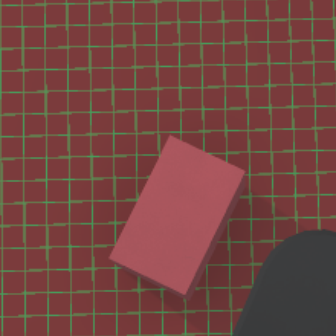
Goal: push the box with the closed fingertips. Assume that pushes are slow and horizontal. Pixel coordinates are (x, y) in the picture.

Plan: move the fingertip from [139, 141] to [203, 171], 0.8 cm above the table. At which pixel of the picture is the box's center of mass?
[179, 220]

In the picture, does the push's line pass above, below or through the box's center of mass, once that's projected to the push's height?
Above it

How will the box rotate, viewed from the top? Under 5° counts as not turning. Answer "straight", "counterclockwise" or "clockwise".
clockwise
